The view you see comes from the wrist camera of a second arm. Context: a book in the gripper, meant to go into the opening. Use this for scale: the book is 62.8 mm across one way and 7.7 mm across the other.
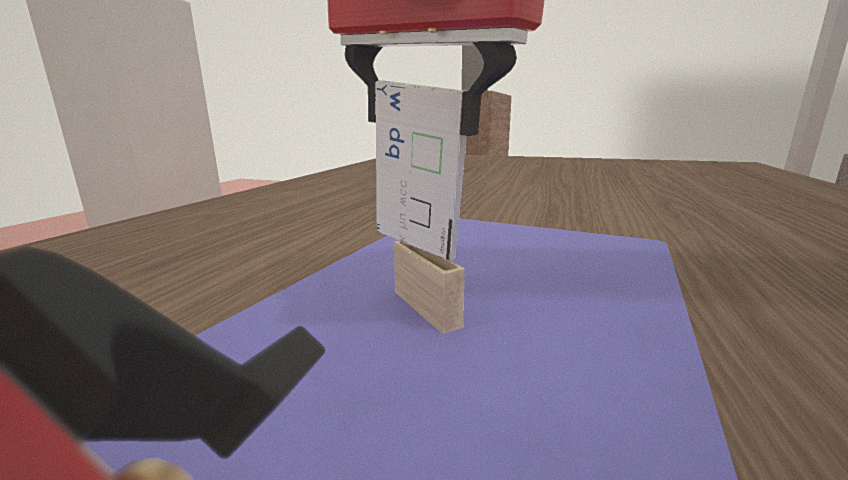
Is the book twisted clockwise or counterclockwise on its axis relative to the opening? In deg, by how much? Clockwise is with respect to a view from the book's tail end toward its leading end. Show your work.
Across its leading end, its midline runs from x=380, y=230 to x=452, y=259
Matched to the opening, that would run from x=394, y=226 to x=437, y=265
So it's rolled about 24° counterclockwise
=> Counterclockwise, 24 degrees
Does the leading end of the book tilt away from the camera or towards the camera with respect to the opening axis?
Away
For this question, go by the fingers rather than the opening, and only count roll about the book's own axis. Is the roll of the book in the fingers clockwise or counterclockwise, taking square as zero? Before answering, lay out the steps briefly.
Across its leading end, its midline runs from x=380, y=230 to x=452, y=259
Square in the fingers, that would run from x=381, y=230 to x=451, y=259
So it's rolled about 2° counterclockwise
=> Counterclockwise
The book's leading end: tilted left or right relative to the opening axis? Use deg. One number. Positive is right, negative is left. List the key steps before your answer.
Leading end at x=414, y=244
50 mm back along its center line: x=416, y=171
If it were straight, that would be at x=412, y=168
The difference has a component of 4.1 px right
At about 1.61 px/mm, that's 4.1 / 1.61 = 2.5 mm
Its tail end leans asin(2.5 / 50) = 3° that way, so its leading end points left
=> -3
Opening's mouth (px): x=425, y=253
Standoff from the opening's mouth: 6.9 mm
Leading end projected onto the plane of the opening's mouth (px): x=414, y=253
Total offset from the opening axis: 7.7 mm
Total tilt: 9 degrees
